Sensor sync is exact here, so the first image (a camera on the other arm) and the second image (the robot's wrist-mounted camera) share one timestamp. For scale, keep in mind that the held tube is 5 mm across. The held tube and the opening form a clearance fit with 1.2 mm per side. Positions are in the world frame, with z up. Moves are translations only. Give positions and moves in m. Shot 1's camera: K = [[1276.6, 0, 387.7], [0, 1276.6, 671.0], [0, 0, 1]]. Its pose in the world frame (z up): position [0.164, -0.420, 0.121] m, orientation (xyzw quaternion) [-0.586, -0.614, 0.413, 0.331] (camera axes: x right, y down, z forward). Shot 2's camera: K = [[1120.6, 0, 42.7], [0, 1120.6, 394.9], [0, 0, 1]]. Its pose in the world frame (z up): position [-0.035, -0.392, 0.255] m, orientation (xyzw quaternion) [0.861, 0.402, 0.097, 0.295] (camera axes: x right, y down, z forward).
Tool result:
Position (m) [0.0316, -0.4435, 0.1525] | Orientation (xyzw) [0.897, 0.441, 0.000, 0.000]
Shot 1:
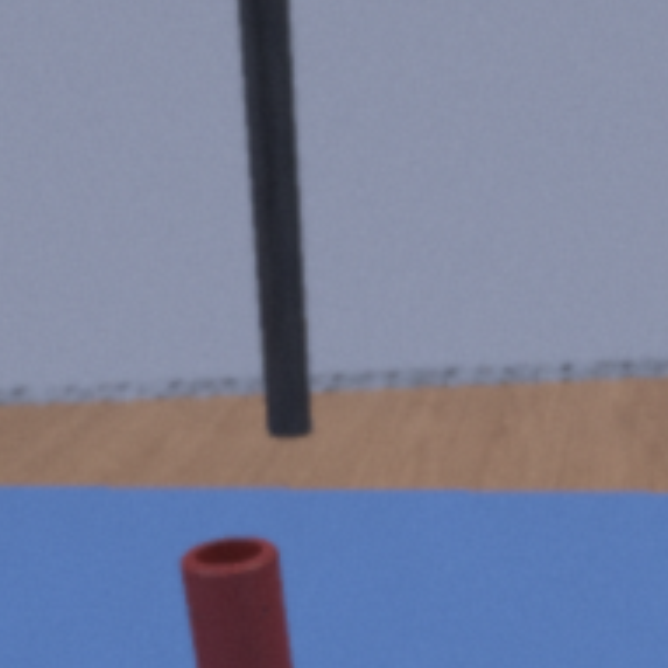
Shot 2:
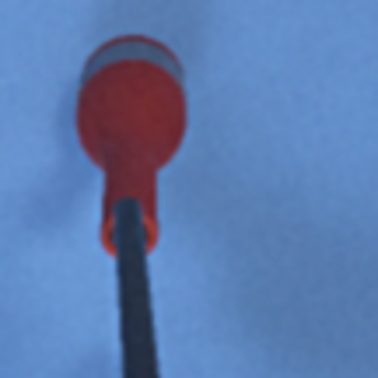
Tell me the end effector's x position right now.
0.0316
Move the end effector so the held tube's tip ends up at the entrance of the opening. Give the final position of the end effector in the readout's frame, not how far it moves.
[0.0399, -0.4499, 0.1421]
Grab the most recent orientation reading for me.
[0.897, 0.441, 0.000, 0.000]
